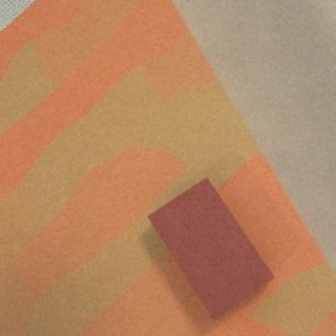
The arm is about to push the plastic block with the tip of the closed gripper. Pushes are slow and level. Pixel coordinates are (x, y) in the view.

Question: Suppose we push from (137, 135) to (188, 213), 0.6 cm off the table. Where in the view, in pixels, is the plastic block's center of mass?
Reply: (211, 247)

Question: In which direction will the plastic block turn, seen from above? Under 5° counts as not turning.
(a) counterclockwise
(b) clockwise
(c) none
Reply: c
